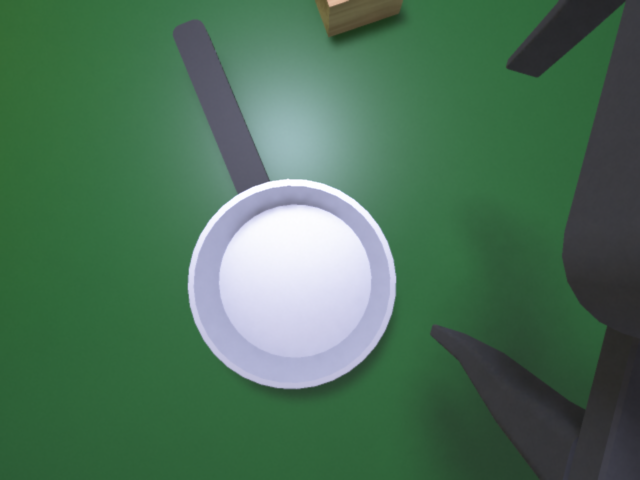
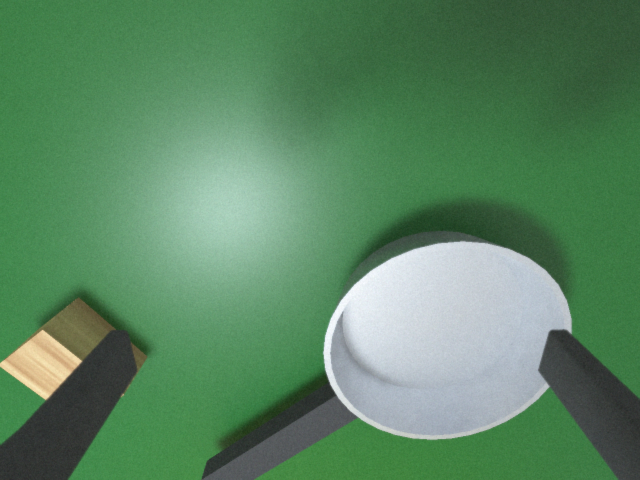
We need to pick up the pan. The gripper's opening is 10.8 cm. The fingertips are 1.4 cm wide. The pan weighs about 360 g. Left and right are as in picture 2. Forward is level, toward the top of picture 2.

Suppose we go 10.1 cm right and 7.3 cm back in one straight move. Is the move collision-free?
Yes
